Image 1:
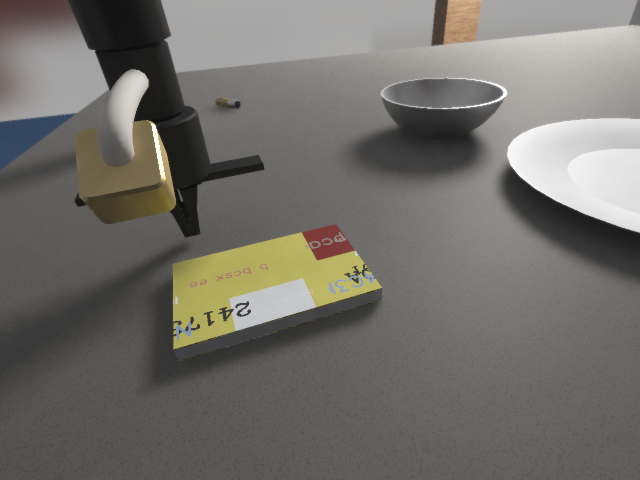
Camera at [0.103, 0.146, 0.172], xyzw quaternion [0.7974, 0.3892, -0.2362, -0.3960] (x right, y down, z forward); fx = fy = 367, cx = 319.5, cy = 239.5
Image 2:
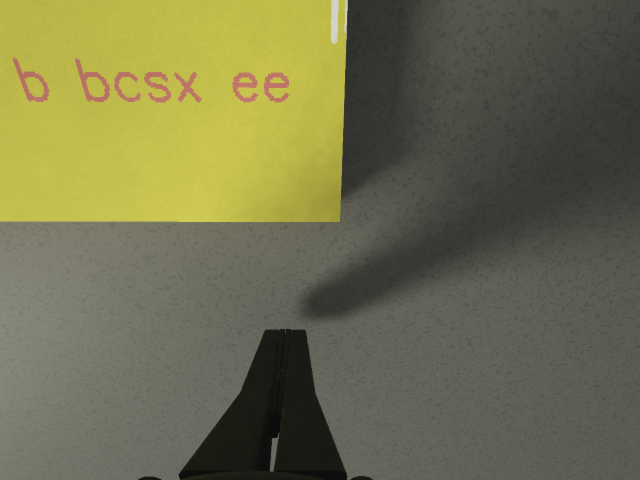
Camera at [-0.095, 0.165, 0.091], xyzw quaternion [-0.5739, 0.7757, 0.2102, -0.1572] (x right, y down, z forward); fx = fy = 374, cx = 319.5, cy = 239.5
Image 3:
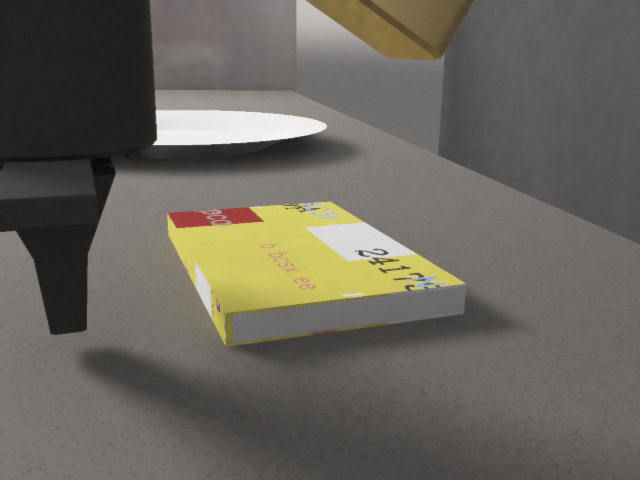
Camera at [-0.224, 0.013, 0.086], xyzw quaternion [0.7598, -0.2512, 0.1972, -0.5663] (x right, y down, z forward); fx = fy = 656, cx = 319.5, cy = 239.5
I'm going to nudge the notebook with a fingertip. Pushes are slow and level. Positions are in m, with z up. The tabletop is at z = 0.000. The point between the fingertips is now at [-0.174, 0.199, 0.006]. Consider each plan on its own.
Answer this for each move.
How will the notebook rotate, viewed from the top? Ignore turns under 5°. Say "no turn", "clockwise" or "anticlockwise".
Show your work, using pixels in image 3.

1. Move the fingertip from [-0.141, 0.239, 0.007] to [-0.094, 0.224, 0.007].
Center of mass: [291, 255]
Path: [124, 268] to [254, 256]
Looking along the push, its line passes 0.002 m right of the center of mass.
That leaves almost no lever to turn it.
Answer: no turn

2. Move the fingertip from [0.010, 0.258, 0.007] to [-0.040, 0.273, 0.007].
Center of mass: [291, 255]
Path: [389, 206] to [294, 213]
Looking along the push, its line passes 0.061 m right of the center of mass.
Pushing on the right turns it counterclockwise.
Answer: anticlockwise

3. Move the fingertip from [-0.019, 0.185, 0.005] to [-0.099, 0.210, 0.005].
Center of mass: [291, 255]
Path: [457, 254] to [262, 274]
Looking along the push, its line passes 0.017 m left of the center of mass.
Pushing on the left turns it clockwise.
Answer: clockwise

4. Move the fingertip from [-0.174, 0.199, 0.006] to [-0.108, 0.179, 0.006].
Center of mass: [291, 255]
Path: [69, 326] to [291, 299]
Looking along the push, its line passes 0.049 m right of the center of mass.
Pushing on the right turns it counterclockwise.
Answer: anticlockwise

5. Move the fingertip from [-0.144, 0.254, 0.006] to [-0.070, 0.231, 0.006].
Center of mass: [291, 255]
Path: [102, 262] to [294, 245]
Looking along the push, its line passes 0.012 m left of the center of mass.
Pushing on the left turns it clockwise.
Answer: clockwise

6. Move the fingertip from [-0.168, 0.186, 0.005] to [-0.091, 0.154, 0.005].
Center of mass: [291, 255]
Path: [105, 341] to [380, 316]
Looking along the push, its line passes 0.067 m right of the center of mass.
Pushing on the right turns it counterclockwise.
Answer: anticlockwise
